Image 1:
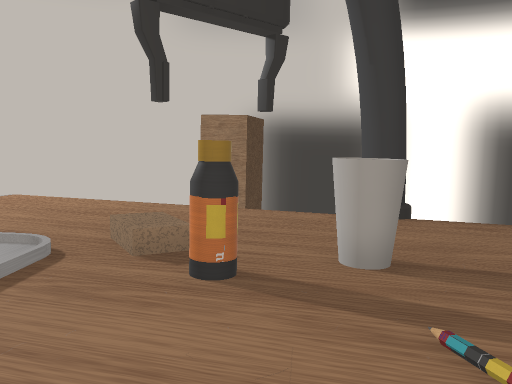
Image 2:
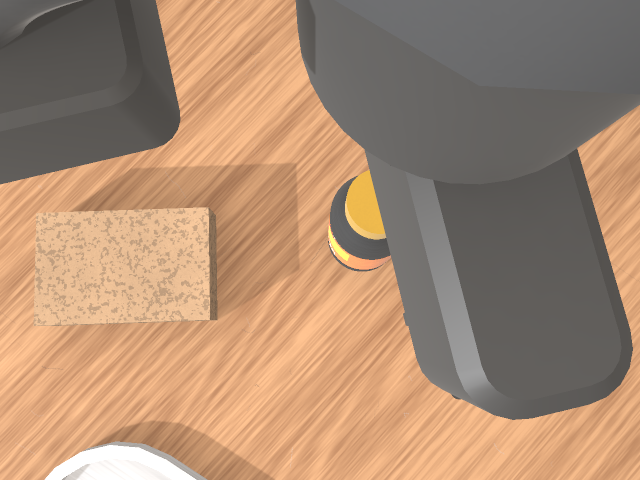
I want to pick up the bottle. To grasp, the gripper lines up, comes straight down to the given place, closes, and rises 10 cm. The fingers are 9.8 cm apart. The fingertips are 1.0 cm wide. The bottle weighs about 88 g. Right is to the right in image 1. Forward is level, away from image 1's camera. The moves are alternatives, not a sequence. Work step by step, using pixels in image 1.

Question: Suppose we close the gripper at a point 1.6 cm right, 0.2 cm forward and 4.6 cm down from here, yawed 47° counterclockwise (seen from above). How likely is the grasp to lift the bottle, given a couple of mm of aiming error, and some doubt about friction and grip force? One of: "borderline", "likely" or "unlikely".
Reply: Open fingertips: (232, 165) and (239, 161)
Their height above the table: 9.4 cm
Way in: clear.
The fingers overlap it by 1.8 cm from their tips.
They only catch its edge, so the first finger pushes it aside.
Answer: unlikely

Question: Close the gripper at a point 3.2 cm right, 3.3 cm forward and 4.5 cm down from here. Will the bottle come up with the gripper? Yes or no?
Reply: Open fingertips: (211, 161) and (293, 160)
Their height above the table: 9.5 cm
Way in: a finger hits the bottle at (215, 141).
Answer: No

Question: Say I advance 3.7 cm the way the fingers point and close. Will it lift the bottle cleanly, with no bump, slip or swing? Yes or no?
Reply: Open fingertips: (165, 151) and (260, 152)
Their height above the table: 10.3 cm
Way in: clear.
The fingers overlap it by 1.0 cm from their tips.
Width at the pads: 2.7 cm
Once gripped, the pads press on it head-on.
Weight: about 88 g
Center of mass: (213, 215), 0.1 cm horizontally from the middle of where it's gripped
The pads can hold that.
Answer: Yes

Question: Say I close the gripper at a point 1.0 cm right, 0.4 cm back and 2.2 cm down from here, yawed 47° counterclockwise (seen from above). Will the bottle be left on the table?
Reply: Open fingertips: (222, 131) and (233, 135)
Their height above the table: 11.9 cm
Way in: clear.
Between the pads: nothing. They close 0.6 cm short of it.
Answer: Yes

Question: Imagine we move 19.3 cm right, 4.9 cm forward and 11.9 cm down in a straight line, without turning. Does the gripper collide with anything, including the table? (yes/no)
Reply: Path of the gripper's tip: (217, 107) to (420, 241)
Height above the table: 14.0 cm to 2.2 cm
After 7.9 cm, a finger hits the cup at (333, 157).
Answer: yes

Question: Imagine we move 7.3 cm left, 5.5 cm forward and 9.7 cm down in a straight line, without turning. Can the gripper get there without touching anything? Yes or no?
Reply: Path of the gripper's tip: (217, 107) to (145, 212)
Height above the table: 14.0 cm to 4.3 cm
Nothing is in the way.
Answer: Yes
